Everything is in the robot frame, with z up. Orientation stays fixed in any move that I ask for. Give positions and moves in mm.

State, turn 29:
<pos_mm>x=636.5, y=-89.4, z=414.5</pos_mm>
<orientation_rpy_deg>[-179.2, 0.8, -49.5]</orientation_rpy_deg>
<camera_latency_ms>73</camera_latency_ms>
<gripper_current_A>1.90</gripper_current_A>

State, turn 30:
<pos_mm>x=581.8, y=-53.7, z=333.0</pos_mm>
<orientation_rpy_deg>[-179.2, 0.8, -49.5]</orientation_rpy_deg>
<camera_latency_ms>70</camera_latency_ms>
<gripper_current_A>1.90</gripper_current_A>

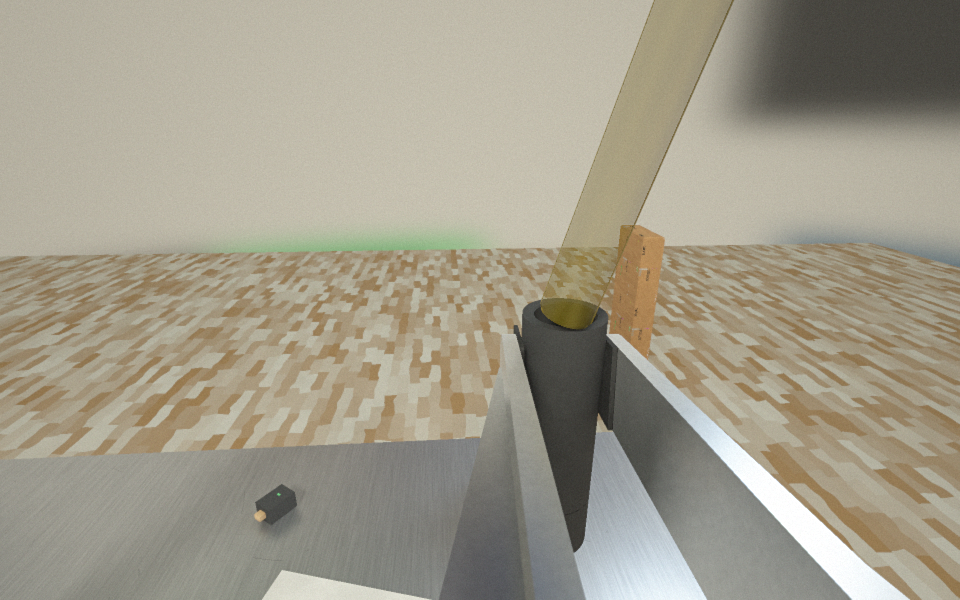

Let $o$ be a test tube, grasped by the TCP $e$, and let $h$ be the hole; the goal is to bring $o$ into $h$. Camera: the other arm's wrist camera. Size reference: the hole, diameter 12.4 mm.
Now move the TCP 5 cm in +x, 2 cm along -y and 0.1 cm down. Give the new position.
x=631.8, y=-73.7, z=332.0
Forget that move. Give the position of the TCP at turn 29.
x=636.5, y=-89.4, z=414.5
